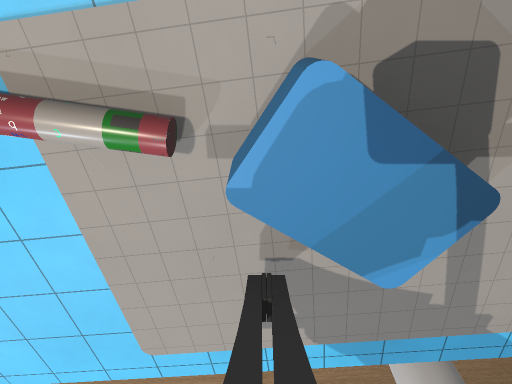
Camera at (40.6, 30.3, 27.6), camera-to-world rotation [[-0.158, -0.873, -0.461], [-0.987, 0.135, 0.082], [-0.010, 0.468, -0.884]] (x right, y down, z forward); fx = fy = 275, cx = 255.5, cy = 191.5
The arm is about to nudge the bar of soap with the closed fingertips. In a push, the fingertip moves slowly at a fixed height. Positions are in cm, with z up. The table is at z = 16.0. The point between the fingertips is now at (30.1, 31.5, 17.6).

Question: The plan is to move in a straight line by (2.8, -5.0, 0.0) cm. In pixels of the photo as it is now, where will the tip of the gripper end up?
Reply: (368, 227)

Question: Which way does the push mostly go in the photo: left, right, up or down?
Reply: right

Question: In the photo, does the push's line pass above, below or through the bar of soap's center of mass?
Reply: Below it

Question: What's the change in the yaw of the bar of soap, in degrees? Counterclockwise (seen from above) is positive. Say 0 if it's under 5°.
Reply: 28

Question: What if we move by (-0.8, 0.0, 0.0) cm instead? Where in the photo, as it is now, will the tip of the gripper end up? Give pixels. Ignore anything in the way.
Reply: (268, 295)

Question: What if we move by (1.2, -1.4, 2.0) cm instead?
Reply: (296, 295)
